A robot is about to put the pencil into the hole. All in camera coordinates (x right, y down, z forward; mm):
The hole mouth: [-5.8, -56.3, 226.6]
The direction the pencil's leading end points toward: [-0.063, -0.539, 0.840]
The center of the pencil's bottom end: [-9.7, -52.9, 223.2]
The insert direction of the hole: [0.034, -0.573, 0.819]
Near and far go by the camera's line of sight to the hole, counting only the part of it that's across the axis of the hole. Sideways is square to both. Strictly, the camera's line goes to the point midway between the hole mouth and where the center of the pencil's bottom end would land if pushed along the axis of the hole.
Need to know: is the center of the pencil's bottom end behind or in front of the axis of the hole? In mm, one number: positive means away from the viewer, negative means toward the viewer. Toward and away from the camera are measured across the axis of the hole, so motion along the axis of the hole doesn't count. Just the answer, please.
+2
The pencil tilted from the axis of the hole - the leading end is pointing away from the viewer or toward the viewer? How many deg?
3 deg away
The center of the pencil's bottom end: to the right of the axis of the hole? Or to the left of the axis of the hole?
Left
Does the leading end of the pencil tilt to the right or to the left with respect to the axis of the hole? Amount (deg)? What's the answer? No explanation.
5 deg left
